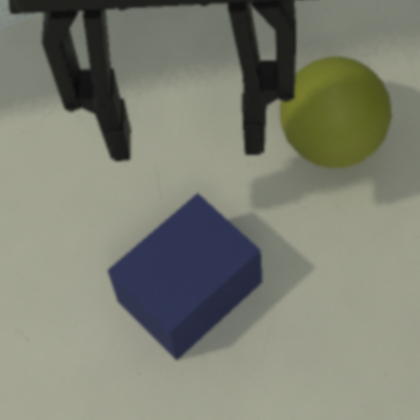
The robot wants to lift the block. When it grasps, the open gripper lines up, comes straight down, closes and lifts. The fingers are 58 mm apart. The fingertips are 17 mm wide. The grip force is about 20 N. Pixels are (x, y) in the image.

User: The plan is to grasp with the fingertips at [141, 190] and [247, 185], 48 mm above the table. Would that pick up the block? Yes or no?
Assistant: No
